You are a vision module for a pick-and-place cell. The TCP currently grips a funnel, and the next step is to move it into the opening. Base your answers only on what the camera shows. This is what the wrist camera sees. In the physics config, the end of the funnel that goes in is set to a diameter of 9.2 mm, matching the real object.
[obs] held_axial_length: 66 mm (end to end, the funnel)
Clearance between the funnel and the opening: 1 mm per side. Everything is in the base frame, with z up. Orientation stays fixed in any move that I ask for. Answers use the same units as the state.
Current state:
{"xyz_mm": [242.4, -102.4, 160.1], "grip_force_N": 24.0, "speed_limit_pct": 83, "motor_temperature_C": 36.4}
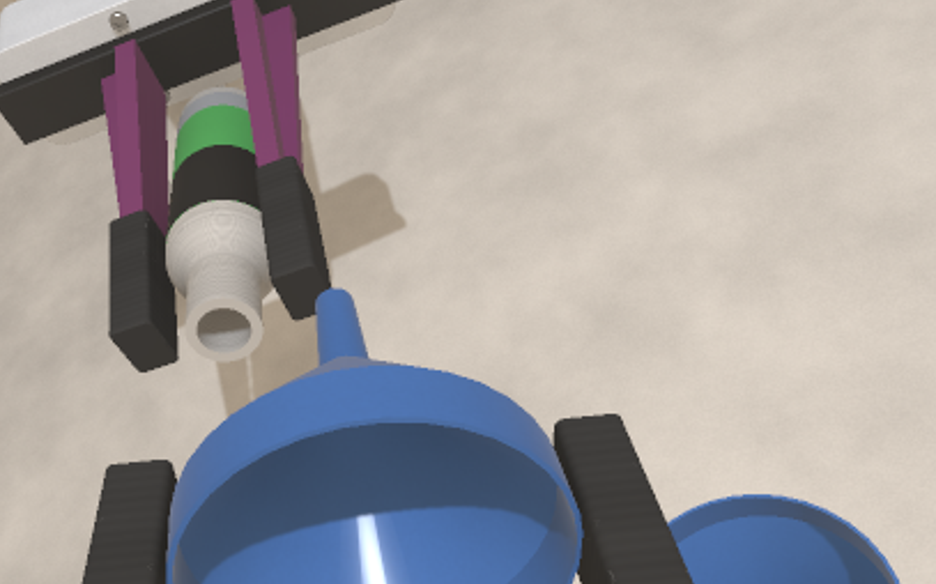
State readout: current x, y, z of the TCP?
[242.4, -102.4, 160.1]
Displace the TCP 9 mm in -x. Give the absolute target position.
[233.4, -102.4, 160.1]
